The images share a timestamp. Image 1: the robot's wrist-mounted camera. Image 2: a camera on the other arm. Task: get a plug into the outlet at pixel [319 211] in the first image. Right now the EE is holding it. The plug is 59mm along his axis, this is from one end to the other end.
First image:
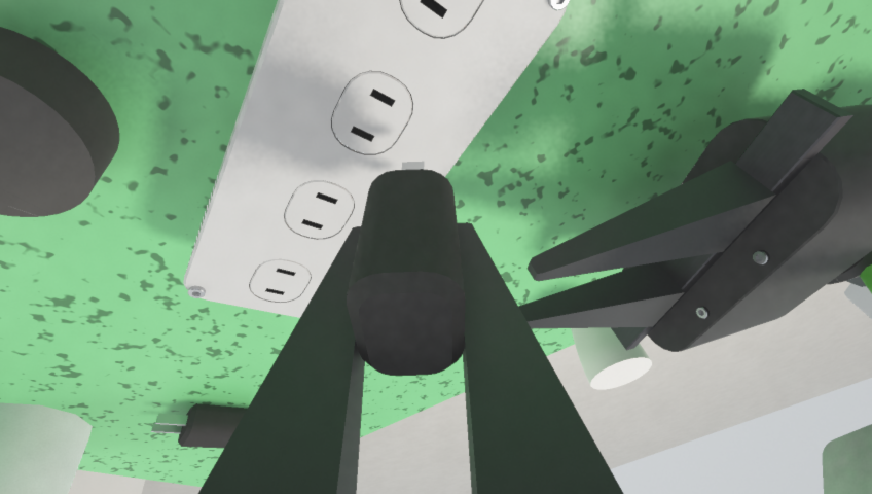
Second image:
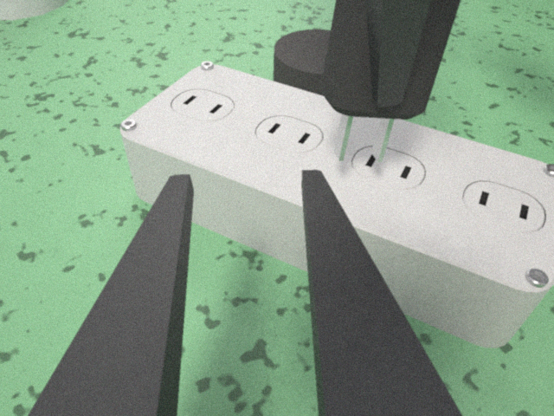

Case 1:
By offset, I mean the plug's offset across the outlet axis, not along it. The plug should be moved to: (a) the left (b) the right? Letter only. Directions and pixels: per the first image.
a
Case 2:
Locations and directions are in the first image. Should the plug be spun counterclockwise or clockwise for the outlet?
Clockwise
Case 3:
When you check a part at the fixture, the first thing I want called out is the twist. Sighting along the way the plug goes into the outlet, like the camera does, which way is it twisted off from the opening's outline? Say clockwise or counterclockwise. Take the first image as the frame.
counterclockwise
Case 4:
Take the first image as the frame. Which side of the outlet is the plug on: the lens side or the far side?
the lens side
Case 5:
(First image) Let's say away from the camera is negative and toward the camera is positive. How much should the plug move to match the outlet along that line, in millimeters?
-18.3 mm
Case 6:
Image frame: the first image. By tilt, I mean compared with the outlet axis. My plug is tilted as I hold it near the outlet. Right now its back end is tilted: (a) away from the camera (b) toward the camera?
b
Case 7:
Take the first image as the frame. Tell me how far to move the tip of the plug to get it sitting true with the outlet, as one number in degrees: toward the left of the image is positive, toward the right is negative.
10°
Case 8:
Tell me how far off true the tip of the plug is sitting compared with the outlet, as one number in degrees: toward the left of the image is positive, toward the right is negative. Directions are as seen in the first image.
-10°
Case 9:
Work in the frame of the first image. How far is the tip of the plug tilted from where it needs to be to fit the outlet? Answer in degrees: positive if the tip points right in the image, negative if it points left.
+10°
